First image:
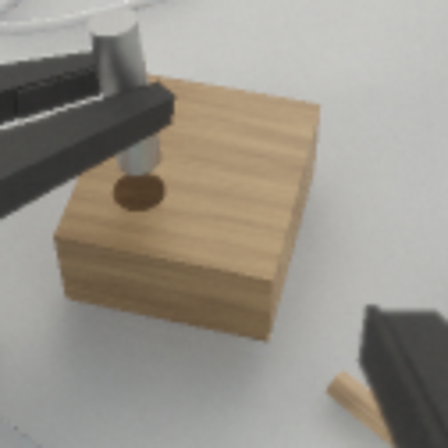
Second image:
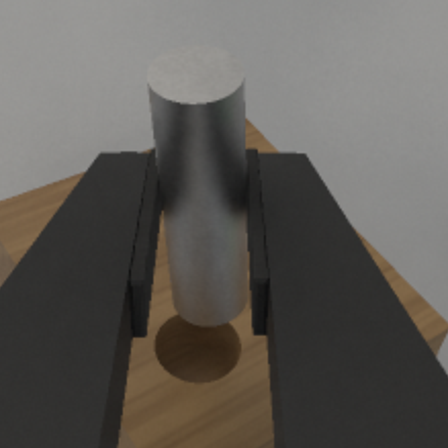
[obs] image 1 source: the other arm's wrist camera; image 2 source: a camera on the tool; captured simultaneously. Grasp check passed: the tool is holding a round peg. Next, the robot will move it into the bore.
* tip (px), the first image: [139, 160]
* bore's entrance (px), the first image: [138, 191]
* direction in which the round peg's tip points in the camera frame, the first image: [0.11, 0.65, 0.75]
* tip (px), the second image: [210, 295]
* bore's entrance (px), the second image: [198, 345]
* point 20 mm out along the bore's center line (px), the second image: [211, 266]
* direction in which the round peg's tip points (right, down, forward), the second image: [-0.04, 0.73, 0.68]
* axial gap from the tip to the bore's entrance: 12.4 mm
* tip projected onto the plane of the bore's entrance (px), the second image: [202, 342]
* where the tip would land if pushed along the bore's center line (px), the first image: [142, 191]
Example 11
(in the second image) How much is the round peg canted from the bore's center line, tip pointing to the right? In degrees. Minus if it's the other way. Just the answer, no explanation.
9
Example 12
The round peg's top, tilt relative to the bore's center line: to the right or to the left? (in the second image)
left
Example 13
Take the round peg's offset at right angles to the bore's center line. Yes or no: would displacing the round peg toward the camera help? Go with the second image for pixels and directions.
Yes
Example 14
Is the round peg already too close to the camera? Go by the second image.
No
